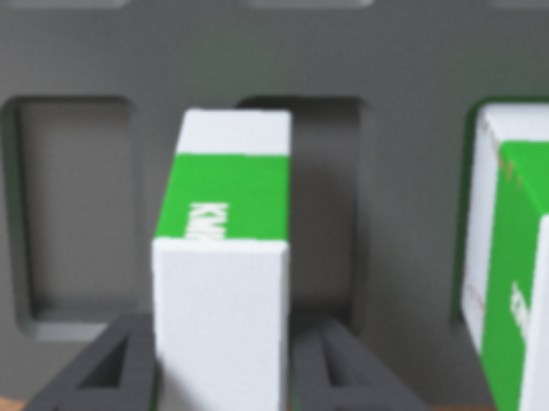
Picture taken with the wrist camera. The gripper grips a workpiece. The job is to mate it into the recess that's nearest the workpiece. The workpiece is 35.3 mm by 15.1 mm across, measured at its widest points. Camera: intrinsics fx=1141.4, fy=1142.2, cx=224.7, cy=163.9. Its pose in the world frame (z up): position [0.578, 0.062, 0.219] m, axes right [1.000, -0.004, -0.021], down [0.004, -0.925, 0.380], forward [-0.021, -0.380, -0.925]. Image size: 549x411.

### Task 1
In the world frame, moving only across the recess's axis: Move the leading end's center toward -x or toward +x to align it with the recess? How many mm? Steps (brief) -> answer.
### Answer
Move to the right ≈ 9.3 mm, along [1.00, 0.04, 0.00]
Move further from the camera ≈ 2.0 mm, along [0.04, -1.00, 0.00]
x: 9.3 × 1.0 + 2.0 × 0.04 = 9.4 mm
=> +x, 9.4 mm
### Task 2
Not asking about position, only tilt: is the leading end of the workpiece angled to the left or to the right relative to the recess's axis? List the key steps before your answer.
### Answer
Leading end at [238, 219]
30 mm back along its center line: [227, 324]
If it were straight, that would be at [236, 320]
The difference has a component of 9.6 px to the left
At about 7.92 px/mm, that's 9.6 / 7.92 = 1.2 mm
Its back end leans asin(1.2 / 30) = 2° that way, so its leading end points to the right
=> right
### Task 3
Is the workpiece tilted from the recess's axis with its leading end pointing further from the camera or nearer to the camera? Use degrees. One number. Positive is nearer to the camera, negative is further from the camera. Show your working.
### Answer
If it were straight, the workpiece would be seen about 25° from end-on
It's seen about 27° from end-on
Its back end leans 27 - 25 = 2° further from the camera, so its leading end points nearer to the camera
=> 2
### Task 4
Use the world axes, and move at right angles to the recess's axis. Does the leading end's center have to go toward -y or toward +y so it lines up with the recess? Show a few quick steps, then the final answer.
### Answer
Move to the right ≈ 9.3 mm, along [1.00, 0.04, 0.00]
Move further from the camera ≈ 2.0 mm, along [0.04, -1.00, 0.00]
y: 9.3 × 0.04 + 2.0 × -1.0 = -1.6 mm
=> -y
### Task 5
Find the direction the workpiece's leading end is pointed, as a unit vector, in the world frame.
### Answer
[0.04, 0.02, -1.00]
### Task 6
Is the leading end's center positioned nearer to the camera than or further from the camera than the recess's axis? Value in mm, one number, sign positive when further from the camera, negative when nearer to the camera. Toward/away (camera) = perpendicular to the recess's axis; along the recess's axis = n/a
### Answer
-2.0
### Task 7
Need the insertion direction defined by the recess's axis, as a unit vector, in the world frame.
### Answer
[0.00, 0.00, -1.00]
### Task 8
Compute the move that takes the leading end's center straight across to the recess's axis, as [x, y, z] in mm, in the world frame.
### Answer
[9.4, -1.6, 0.0]
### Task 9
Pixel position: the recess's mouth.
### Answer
[300, 224]
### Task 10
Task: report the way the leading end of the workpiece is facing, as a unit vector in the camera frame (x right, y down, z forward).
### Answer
[0.06, -0.40, 0.91]
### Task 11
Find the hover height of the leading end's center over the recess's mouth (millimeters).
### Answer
1.7 mm
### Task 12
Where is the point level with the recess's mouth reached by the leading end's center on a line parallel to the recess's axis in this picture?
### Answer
[238, 214]
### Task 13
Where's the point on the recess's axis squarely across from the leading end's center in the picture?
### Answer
[301, 229]
